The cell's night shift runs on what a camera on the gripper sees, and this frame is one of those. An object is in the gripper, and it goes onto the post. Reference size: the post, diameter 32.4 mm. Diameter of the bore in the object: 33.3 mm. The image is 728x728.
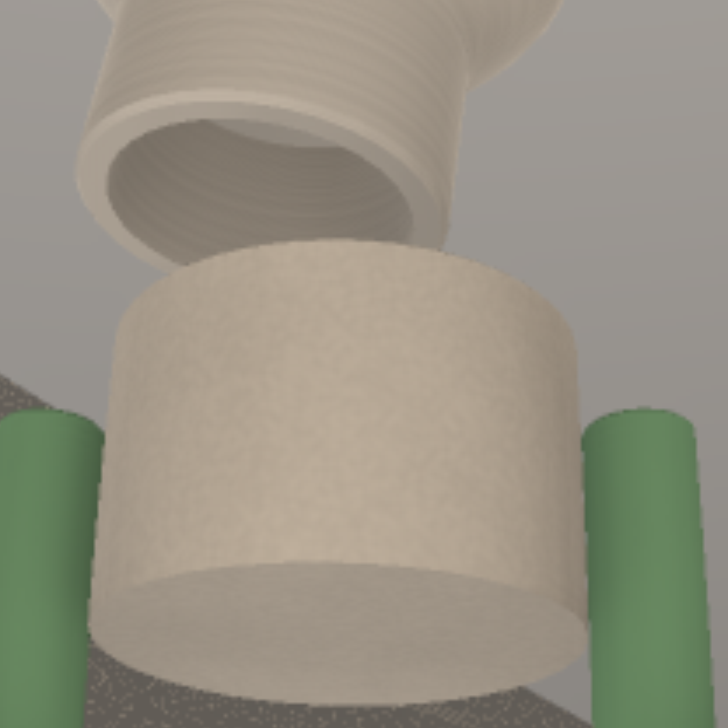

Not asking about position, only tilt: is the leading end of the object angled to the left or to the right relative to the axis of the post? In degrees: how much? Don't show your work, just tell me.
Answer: 6° left

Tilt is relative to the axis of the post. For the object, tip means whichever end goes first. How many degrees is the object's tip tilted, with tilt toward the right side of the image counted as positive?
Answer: -6°
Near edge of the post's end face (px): [271, 106]

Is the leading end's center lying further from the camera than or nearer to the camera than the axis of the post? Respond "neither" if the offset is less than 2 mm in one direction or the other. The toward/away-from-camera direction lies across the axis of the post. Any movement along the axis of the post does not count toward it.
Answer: neither
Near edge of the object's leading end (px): [374, 238]
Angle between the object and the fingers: 0°
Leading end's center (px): [345, 357]
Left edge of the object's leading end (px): [116, 340]
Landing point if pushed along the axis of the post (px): [365, 231]
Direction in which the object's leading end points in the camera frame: [0.00, -0.89, 0.46]
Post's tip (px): [258, 212]
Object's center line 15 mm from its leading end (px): [340, 531]
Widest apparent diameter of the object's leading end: 459 px
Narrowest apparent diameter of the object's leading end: 212 px
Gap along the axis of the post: 12 mm

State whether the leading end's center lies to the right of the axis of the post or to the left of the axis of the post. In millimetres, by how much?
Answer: 9 mm right

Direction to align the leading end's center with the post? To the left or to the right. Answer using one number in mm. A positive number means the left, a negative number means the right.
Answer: 9
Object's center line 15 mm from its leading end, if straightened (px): [319, 529]
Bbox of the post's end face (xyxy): [80, 102, 440, 303]
